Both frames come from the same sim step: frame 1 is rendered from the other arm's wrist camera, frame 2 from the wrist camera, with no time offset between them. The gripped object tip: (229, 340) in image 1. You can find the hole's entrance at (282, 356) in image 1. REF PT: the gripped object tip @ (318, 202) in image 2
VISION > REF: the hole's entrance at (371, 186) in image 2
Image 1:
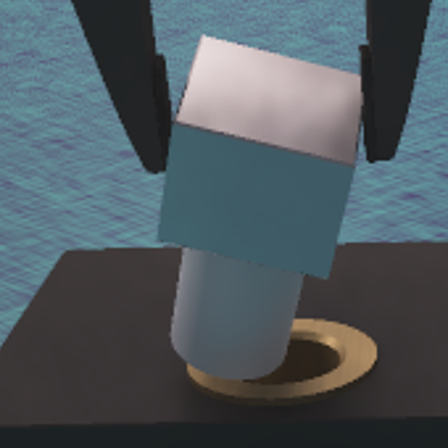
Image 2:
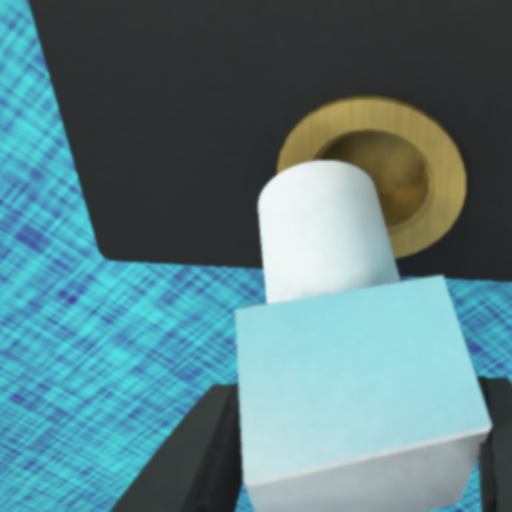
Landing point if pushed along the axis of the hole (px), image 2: (322, 190)
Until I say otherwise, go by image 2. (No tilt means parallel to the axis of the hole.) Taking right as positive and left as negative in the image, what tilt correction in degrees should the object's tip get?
18°
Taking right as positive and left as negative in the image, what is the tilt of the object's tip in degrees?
-18°
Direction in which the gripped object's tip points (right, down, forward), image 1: [-0.26, 0.68, 0.68]
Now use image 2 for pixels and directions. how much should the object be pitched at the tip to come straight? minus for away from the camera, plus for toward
-12°
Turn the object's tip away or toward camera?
away
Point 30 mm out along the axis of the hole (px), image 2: (356, 279)
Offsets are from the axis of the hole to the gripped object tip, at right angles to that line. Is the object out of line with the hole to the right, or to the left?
left
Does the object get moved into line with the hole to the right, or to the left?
right
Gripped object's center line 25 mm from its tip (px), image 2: (336, 303)
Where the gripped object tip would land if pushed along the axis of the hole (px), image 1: (231, 361)
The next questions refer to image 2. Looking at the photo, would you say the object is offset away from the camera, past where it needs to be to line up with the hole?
Yes
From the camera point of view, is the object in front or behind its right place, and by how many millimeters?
Behind, 3.8 mm
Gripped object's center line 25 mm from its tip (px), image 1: (247, 245)
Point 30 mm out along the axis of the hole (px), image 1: (270, 220)
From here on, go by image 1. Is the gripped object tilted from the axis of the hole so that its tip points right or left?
Left
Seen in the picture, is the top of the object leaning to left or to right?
right
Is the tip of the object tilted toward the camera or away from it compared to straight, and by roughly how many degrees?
Away from the camera, 17°
